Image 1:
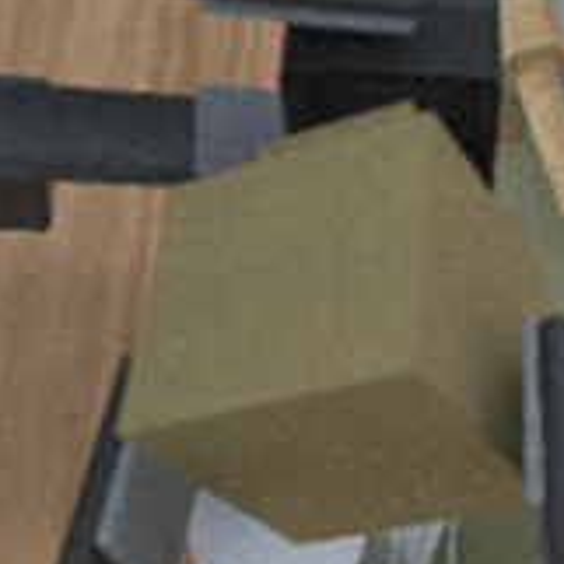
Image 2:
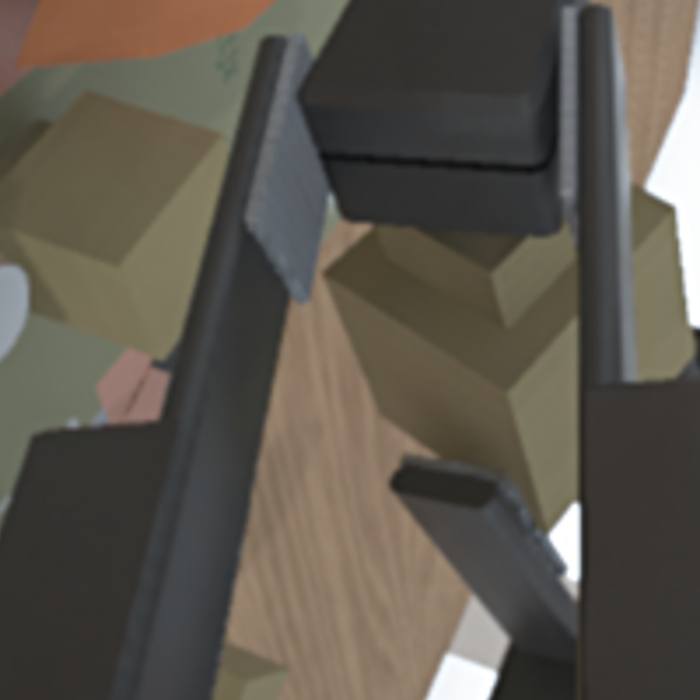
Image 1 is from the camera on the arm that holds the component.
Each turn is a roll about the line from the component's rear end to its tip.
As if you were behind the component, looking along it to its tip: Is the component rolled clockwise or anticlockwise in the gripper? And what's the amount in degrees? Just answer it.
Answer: anticlockwise, 17 deg
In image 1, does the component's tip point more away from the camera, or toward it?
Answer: away
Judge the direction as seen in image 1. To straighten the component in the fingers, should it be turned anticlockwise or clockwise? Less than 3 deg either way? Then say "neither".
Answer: clockwise
